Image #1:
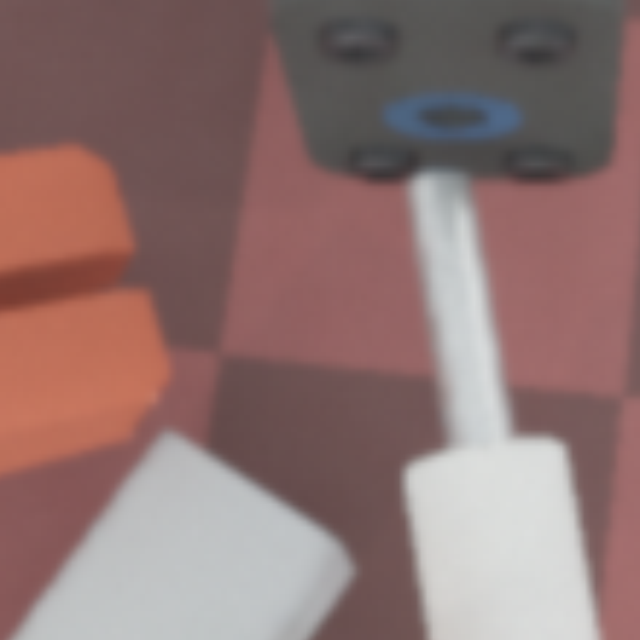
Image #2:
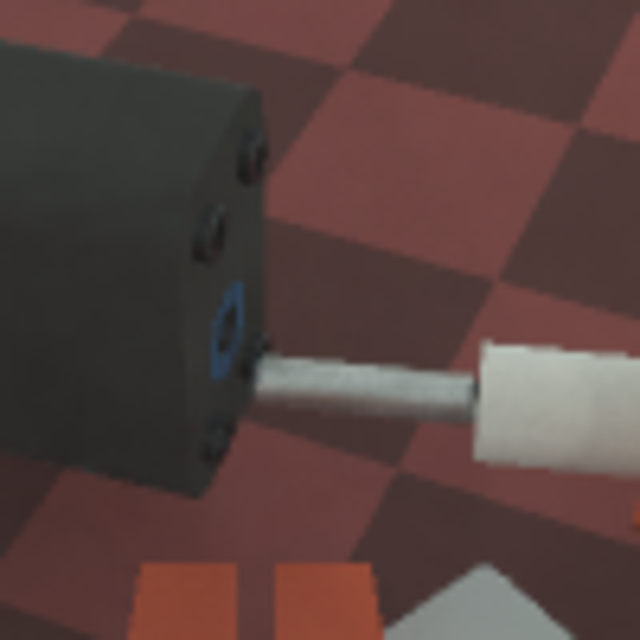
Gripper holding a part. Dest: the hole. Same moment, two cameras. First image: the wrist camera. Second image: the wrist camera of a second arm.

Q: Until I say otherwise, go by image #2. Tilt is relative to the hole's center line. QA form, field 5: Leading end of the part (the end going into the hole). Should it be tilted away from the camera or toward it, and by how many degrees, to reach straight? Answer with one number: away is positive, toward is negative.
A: 7°
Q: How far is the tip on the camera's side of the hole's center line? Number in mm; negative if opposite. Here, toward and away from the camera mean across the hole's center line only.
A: -1.9
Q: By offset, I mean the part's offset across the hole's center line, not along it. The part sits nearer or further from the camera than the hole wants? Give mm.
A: Further, 1.9 mm.
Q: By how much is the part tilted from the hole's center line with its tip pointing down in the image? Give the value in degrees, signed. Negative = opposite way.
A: 7
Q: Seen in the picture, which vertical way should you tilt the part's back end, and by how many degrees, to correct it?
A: Down, 7°
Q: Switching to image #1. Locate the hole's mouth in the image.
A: (452, 116)
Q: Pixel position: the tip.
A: (436, 174)
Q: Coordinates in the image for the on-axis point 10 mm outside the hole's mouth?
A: (449, 277)
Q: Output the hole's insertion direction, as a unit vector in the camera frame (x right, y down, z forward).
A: [0.01, -0.95, 0.31]
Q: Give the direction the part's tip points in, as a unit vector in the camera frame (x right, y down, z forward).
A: [-0.17, -0.94, 0.30]
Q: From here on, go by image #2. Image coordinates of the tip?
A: (253, 379)
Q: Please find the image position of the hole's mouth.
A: (227, 330)
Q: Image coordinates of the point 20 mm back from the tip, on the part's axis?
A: (503, 404)
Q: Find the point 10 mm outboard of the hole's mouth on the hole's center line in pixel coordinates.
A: (347, 356)
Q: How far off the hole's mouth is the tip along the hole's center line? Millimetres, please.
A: 2.5 mm
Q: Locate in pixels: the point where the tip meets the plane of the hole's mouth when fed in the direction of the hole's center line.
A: (224, 372)
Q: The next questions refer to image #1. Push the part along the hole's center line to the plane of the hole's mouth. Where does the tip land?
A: (437, 136)
